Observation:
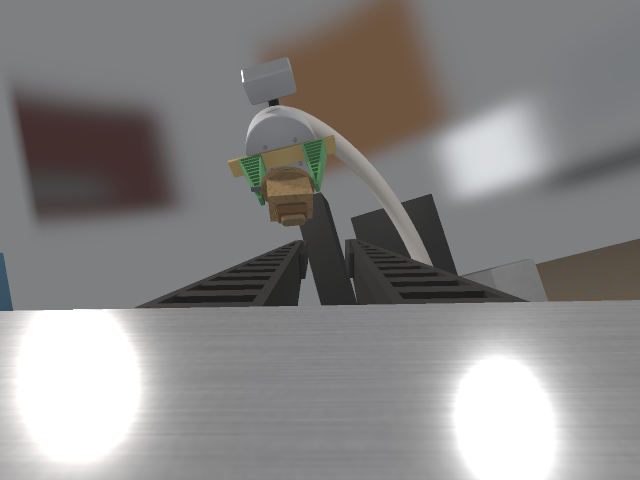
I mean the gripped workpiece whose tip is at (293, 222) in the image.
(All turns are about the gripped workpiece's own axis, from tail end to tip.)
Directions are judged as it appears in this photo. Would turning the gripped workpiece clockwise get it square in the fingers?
no
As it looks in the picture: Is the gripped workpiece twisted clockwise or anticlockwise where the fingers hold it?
clockwise
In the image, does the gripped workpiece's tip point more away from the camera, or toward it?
toward
